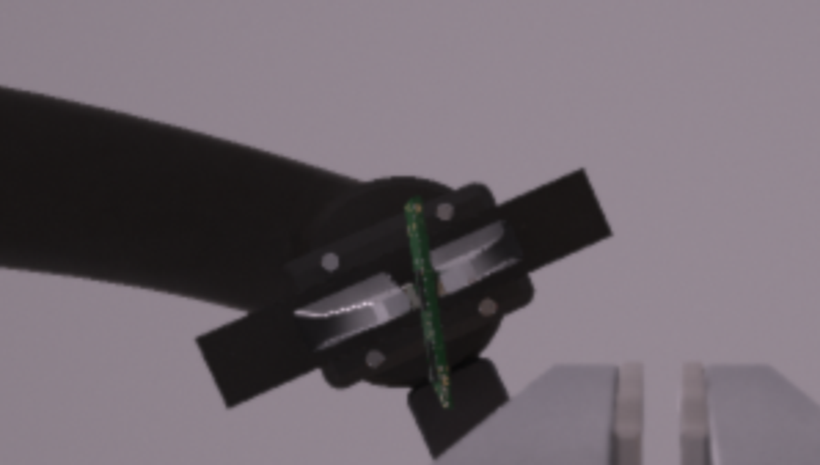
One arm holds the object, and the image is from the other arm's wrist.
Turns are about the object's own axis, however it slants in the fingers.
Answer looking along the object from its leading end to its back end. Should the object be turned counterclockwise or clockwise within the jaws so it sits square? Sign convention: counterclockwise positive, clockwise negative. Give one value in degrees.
15

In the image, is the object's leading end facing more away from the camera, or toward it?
Toward

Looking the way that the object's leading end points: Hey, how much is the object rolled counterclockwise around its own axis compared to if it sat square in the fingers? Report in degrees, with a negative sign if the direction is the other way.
15
